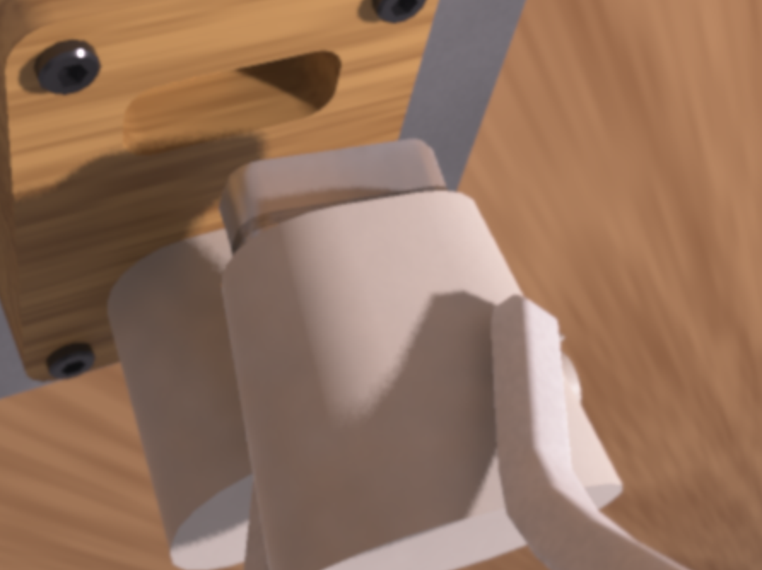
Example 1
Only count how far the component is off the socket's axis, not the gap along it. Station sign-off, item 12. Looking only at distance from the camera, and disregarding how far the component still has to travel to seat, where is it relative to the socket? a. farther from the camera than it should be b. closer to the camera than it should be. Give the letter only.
a

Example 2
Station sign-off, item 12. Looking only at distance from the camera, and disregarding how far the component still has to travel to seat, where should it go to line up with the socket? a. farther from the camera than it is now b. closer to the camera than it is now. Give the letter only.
b

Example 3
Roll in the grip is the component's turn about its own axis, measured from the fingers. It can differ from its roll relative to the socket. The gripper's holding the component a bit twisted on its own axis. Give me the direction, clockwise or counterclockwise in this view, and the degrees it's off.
Counterclockwise, 30°

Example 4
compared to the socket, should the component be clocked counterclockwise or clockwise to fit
counterclockwise

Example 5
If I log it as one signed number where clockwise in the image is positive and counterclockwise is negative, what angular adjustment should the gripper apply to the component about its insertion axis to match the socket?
-3°

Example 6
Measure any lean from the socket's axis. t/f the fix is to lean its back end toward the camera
true

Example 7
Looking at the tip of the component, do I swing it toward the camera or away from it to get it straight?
Away

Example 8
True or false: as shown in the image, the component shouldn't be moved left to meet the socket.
False

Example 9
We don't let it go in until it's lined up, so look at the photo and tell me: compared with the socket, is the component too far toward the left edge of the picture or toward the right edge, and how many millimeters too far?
Toward the right edge, 5.0 mm

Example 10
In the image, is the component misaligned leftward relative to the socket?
No

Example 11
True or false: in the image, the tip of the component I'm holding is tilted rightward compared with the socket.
True

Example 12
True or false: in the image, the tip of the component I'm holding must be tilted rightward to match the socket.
False

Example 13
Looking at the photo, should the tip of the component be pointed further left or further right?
It should be pointed further left.
